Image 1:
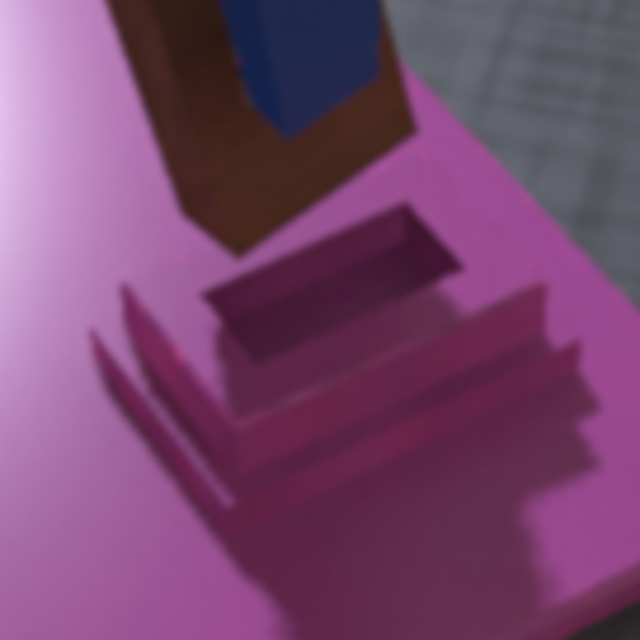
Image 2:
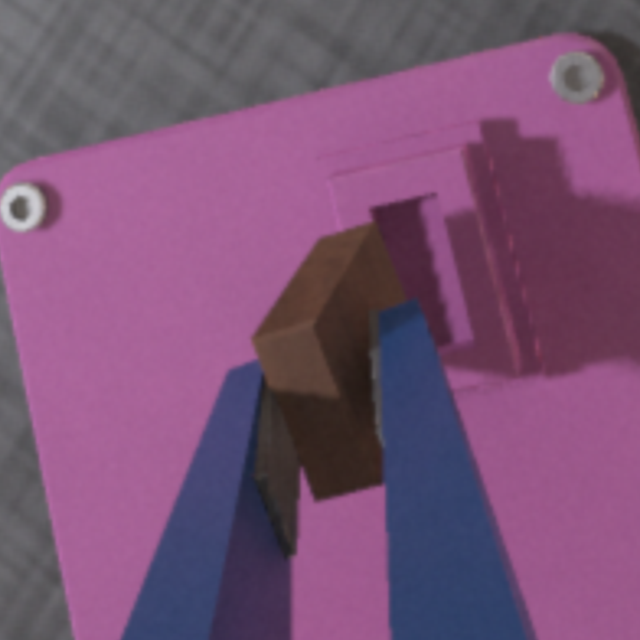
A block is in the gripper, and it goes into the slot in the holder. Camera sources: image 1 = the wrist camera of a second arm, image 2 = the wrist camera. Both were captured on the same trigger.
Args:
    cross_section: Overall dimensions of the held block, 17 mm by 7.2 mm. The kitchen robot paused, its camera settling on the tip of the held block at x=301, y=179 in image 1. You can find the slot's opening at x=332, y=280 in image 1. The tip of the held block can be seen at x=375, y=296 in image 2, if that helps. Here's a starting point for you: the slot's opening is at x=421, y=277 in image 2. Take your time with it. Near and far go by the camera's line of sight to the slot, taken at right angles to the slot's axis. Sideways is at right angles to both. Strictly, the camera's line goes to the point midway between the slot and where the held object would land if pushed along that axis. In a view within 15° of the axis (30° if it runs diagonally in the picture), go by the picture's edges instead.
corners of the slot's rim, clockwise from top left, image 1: x=197, y=293, x=406, y=200, x=467, y=268, x=255, y=365
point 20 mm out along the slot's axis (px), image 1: x=328, y=79
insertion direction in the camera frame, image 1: [0.03, 0.64, 0.77]
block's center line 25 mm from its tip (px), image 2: x=317, y=408
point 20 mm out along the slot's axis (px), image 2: x=399, y=322
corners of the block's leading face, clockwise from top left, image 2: x=324, y=239, x=373, y=223, x=426, y=355, x=376, y=369
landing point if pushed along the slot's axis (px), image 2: x=383, y=283
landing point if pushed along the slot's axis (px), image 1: x=303, y=241

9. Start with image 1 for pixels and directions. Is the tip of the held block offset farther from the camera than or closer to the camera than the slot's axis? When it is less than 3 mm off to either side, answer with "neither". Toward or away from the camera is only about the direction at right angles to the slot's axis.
farther

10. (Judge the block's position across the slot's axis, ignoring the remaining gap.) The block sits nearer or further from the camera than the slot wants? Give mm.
Further, 4.1 mm.

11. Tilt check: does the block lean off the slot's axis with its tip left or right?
right

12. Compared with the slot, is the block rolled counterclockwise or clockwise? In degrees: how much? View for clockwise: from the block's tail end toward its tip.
counterclockwise, 6 deg

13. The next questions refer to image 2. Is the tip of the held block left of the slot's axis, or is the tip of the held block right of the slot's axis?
left

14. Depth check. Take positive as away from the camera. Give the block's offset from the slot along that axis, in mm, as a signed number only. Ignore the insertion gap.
+3.0

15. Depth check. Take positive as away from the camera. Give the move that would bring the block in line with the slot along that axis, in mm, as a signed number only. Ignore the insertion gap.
-3.0
